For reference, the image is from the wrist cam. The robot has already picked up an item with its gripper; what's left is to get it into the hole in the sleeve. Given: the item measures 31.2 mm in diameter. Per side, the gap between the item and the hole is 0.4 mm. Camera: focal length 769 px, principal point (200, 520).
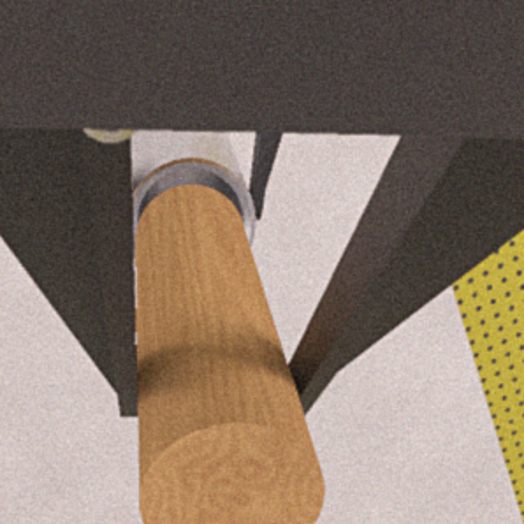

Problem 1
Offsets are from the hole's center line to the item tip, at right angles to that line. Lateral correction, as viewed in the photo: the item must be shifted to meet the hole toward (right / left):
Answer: Right
